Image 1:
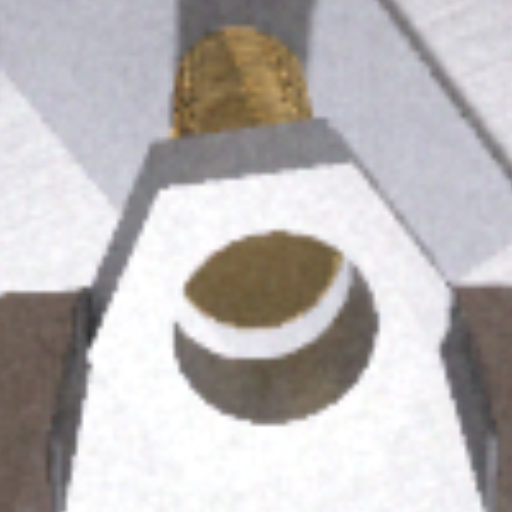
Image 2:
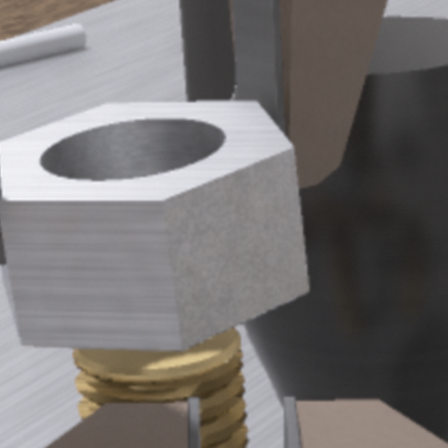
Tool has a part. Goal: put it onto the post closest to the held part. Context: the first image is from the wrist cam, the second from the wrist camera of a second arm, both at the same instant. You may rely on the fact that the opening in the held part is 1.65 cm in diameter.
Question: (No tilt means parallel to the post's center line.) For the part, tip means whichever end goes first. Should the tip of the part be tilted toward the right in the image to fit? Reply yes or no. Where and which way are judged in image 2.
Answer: no
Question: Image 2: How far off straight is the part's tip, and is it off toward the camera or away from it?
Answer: 2°, away from the camera
